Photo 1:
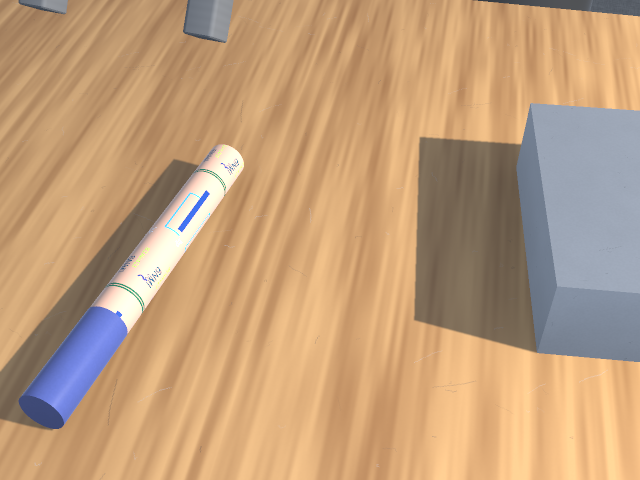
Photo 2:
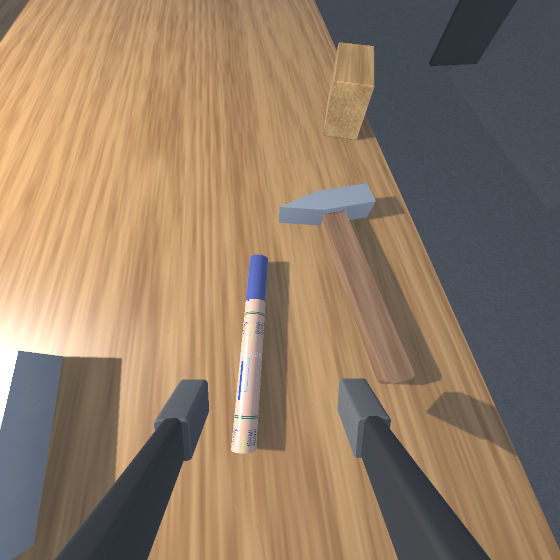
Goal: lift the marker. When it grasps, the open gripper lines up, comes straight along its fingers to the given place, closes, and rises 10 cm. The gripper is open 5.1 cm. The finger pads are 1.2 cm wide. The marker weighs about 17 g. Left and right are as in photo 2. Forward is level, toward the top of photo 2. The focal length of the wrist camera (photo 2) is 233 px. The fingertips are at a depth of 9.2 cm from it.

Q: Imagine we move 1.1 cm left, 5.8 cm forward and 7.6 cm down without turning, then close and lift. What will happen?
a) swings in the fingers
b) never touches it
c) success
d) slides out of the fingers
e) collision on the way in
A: c

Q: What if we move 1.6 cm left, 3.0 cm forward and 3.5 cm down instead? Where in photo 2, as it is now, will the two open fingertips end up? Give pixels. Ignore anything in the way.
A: (203, 335) and (291, 335)

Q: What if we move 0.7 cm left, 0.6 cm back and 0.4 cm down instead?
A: (191, 412) and (319, 411)

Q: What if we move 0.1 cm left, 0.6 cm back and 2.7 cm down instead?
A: (219, 408) and (324, 407)

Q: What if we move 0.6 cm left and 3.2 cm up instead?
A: (154, 402) and (344, 400)

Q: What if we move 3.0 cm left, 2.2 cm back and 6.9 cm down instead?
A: (183, 431) and (265, 430)

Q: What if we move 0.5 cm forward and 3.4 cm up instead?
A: (178, 380) and (367, 379)

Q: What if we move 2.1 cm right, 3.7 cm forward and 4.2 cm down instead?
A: (267, 326) and (348, 326)

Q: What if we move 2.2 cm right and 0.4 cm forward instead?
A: (264, 386) and (390, 385)
